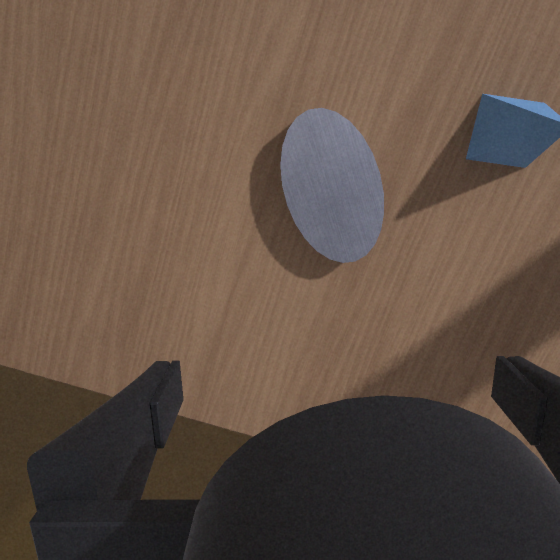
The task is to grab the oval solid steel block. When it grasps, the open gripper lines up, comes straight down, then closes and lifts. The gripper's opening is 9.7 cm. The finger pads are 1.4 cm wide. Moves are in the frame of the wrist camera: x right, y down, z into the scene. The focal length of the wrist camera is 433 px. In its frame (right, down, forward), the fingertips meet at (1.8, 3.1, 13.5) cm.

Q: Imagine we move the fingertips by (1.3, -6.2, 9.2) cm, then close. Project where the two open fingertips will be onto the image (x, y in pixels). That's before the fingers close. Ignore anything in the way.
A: (247, 222) and (432, 218)

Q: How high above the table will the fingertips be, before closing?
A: 0.9 cm

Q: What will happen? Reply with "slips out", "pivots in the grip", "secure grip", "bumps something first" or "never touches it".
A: secure grip

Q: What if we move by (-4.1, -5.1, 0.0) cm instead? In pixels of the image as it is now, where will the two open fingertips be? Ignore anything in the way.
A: (52, 217) and (361, 211)

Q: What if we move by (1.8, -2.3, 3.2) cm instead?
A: (246, 302) and (498, 298)
